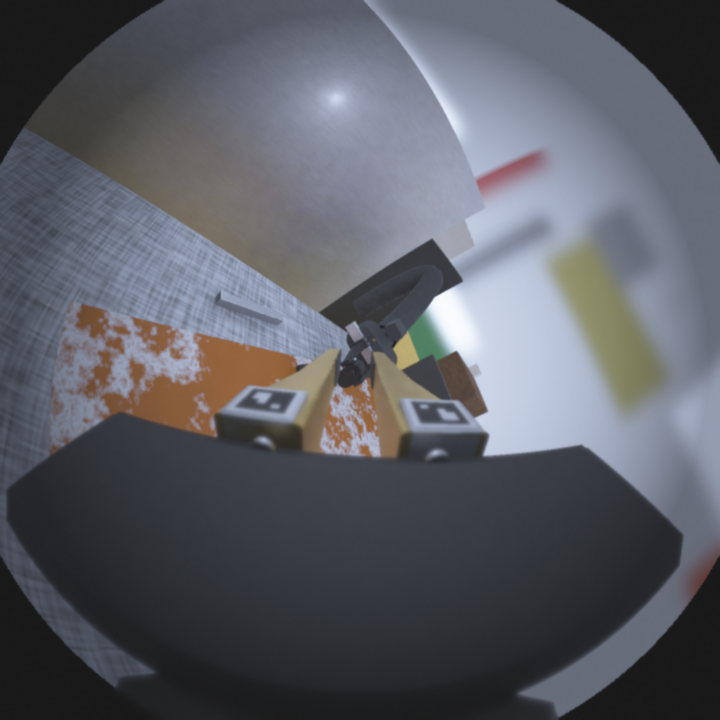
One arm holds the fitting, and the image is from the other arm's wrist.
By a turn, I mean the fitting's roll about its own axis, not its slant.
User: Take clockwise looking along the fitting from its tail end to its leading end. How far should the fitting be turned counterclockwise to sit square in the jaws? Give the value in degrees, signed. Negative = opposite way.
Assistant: 15
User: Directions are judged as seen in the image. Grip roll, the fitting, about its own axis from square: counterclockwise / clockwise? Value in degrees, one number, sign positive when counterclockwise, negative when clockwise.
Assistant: 15
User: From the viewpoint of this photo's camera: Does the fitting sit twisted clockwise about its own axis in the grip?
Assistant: no
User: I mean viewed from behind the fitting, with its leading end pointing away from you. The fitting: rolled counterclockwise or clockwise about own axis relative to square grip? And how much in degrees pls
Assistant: 15° clockwise
